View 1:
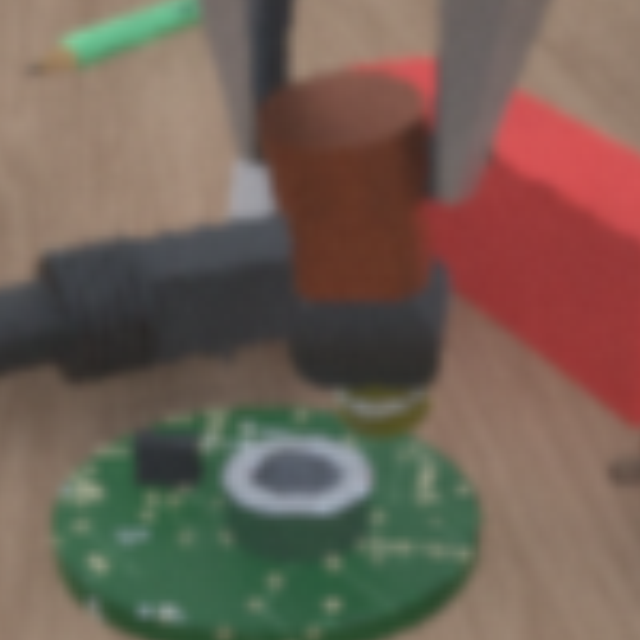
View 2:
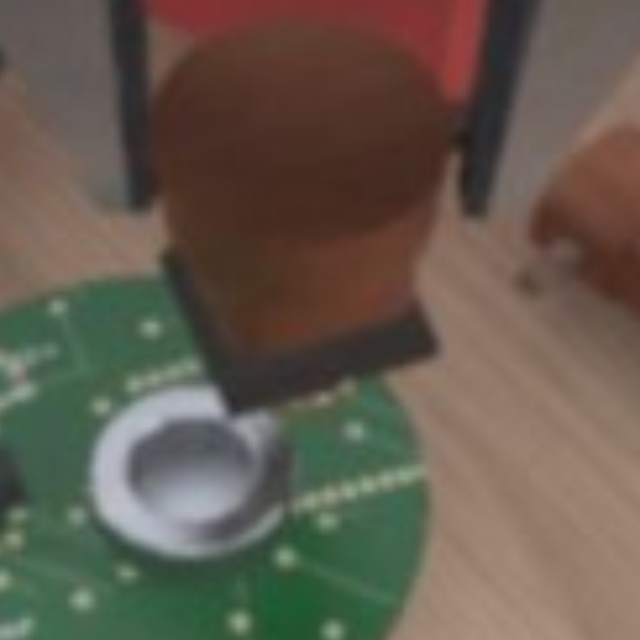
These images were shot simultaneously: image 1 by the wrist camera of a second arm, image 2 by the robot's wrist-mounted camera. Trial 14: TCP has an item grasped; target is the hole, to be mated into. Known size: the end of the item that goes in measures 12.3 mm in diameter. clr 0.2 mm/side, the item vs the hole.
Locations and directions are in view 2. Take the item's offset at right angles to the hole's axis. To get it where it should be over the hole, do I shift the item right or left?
left

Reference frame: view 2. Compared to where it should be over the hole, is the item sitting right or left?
right

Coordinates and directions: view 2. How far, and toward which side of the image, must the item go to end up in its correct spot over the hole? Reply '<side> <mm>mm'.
left 10.1mm

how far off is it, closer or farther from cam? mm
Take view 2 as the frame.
farther, 6.3 mm

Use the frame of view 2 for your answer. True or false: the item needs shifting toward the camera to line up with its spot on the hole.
True

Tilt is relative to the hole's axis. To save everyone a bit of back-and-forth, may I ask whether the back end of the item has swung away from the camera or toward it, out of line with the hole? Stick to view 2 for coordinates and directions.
Toward

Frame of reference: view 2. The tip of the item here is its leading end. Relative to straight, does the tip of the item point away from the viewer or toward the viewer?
away

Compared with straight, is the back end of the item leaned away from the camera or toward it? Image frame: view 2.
Toward the camera

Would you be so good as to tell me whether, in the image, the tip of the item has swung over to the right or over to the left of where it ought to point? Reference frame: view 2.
It has swung 2° over to the right.
